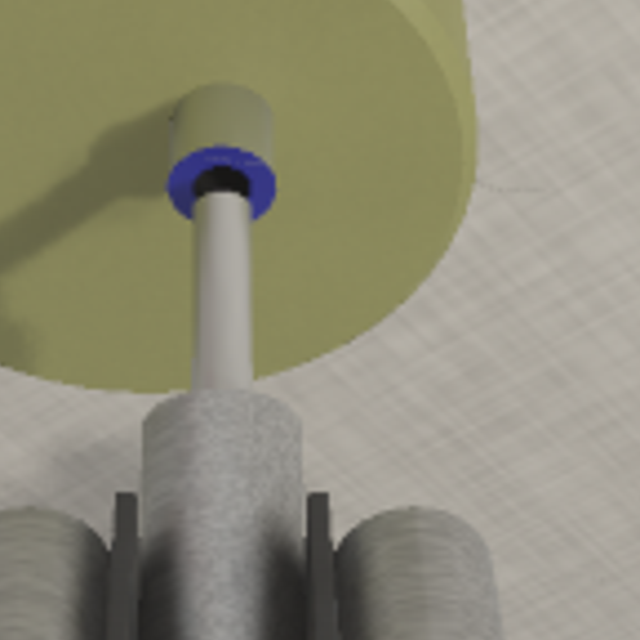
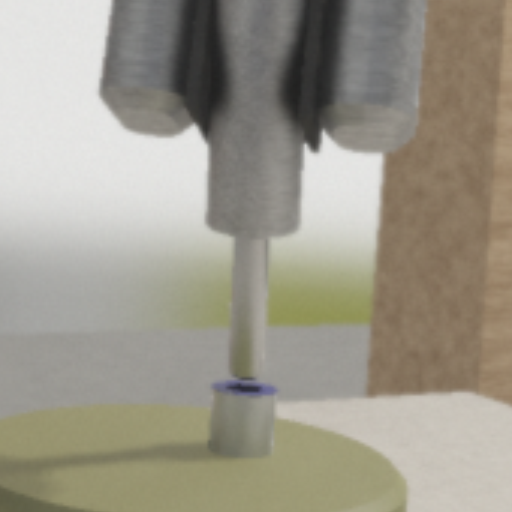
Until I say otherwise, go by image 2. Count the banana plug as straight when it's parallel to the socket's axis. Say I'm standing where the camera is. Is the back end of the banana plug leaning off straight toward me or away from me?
Toward
